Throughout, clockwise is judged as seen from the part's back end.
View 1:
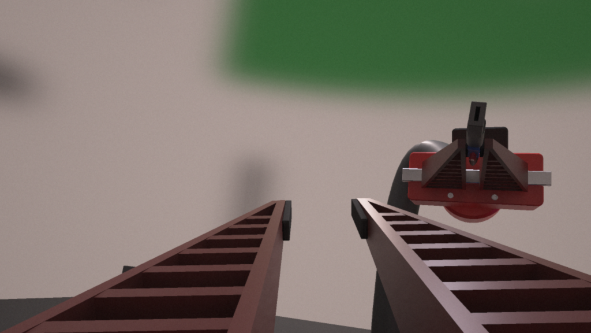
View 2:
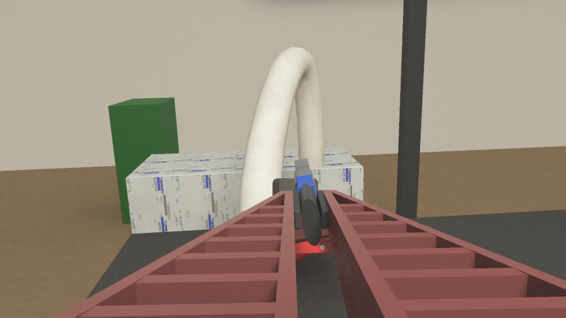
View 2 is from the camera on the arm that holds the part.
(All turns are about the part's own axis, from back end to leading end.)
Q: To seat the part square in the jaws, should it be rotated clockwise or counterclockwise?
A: Clockwise
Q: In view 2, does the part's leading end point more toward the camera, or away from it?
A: Away
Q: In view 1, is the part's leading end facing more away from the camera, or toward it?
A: Toward
